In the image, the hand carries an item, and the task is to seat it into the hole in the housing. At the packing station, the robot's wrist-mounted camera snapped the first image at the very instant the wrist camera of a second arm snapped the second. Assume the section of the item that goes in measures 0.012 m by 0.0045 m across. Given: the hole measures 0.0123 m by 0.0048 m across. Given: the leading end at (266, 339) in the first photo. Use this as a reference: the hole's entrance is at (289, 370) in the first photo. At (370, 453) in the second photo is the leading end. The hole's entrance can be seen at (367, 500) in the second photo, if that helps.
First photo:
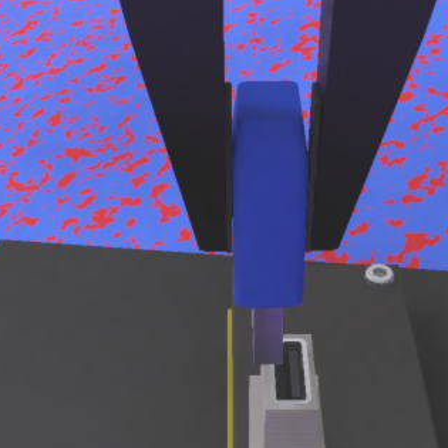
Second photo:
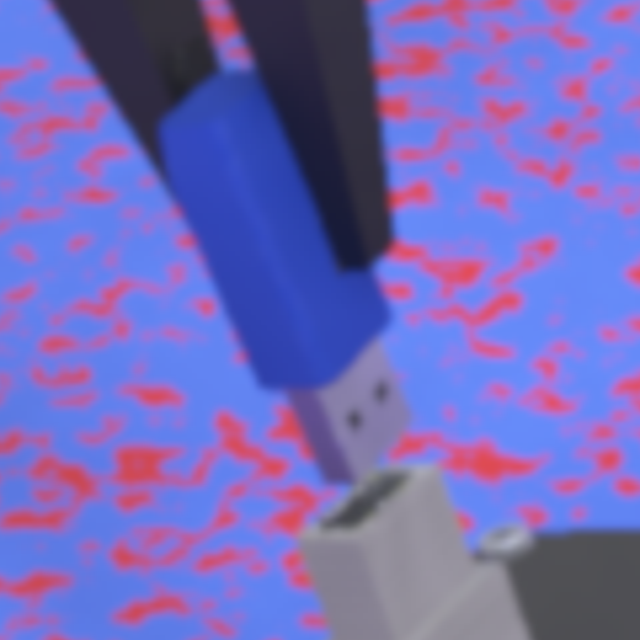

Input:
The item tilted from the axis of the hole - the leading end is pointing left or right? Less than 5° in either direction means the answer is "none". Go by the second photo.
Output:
none

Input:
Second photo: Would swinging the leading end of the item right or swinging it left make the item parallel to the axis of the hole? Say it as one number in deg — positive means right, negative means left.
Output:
-3

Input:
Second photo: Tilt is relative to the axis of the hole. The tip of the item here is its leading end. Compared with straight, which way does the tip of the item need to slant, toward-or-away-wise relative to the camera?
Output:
Toward the camera

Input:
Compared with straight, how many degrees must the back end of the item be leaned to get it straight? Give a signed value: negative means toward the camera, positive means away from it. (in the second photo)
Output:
+5°

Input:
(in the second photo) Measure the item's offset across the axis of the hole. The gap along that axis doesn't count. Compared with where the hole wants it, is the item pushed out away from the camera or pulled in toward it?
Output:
Pulled in

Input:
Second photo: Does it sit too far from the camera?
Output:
No.
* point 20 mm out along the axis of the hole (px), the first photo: (294, 281)
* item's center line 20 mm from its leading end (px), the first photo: (267, 236)
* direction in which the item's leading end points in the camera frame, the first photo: [0.01, 0.82, 0.57]
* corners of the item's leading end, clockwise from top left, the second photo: (382, 421), (417, 420), (358, 486), (323, 487)
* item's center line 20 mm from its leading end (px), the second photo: (298, 287)
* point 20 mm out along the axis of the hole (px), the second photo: (305, 328)
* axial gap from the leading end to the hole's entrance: 6 mm
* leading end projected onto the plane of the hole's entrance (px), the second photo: (389, 505)
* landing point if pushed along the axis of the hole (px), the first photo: (265, 364)
